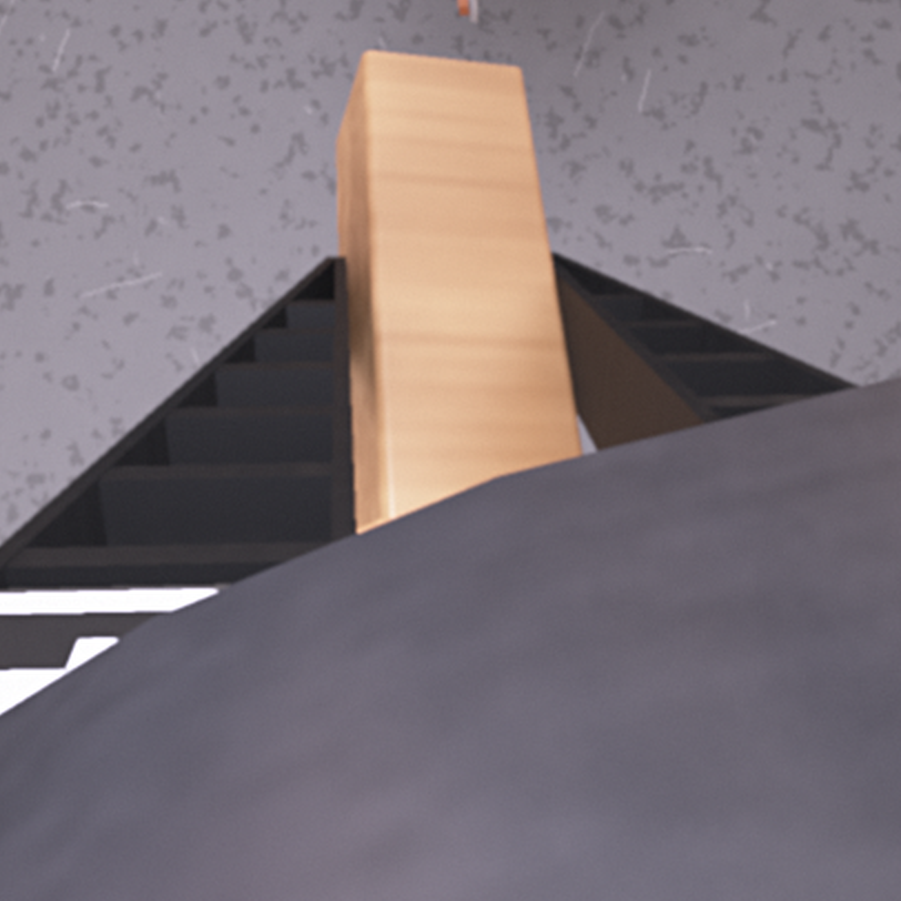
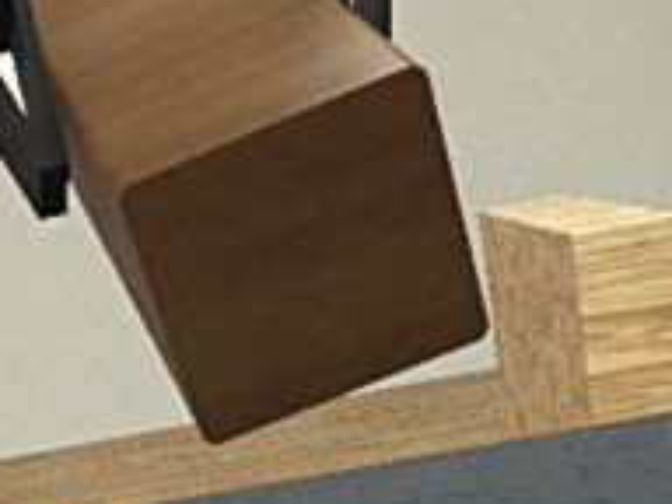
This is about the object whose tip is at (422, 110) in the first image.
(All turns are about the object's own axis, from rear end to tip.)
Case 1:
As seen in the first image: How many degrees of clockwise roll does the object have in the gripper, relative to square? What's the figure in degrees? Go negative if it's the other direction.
11
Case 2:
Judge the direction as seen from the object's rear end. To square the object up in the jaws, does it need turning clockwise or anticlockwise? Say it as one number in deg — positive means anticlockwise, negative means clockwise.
11
